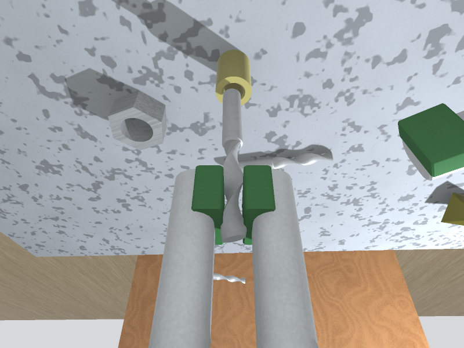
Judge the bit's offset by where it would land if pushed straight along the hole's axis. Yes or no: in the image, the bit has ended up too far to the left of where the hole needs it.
Yes
